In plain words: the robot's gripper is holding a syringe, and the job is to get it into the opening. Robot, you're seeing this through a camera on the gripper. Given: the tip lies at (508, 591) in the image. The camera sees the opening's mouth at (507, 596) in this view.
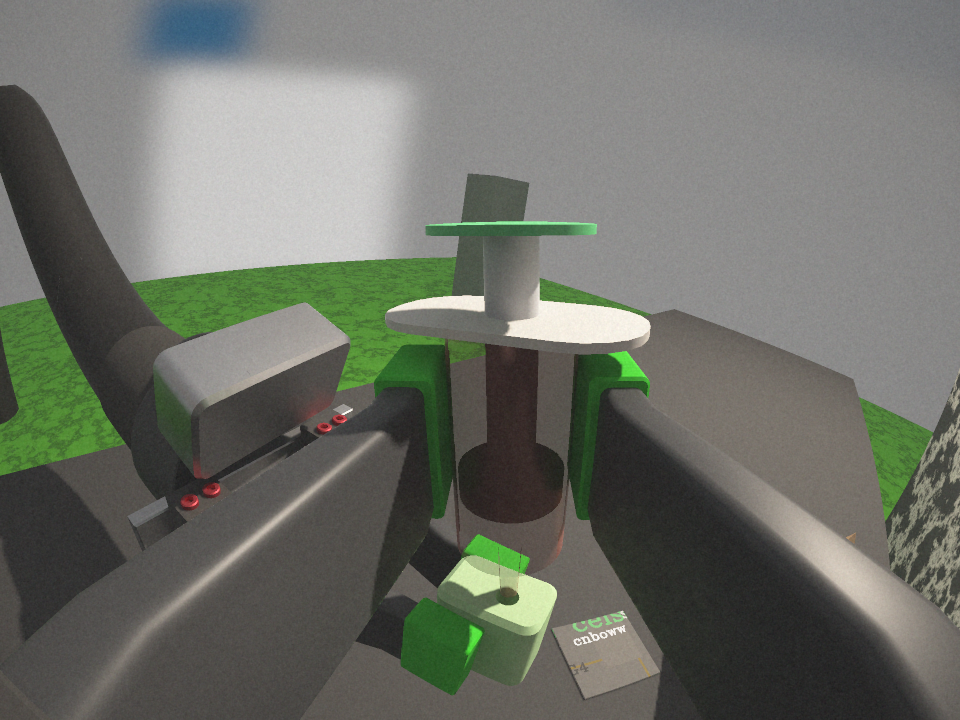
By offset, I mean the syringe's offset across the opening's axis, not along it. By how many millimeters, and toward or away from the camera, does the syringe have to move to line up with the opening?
1.4 mm toward the camera.
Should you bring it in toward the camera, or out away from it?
In toward the camera
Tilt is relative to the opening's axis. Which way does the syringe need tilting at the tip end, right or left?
Left
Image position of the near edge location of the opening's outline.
(505, 605)
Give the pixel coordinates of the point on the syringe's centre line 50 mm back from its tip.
(511, 404)
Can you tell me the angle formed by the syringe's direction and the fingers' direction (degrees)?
90 degrees
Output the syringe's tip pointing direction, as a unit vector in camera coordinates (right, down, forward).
[0.02, 0.94, 0.33]
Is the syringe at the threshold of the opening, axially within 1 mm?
Yes
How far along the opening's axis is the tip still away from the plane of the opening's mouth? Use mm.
0.4 mm
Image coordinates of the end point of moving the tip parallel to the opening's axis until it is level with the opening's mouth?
(508, 592)
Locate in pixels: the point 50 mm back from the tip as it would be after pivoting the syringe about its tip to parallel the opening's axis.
(542, 407)
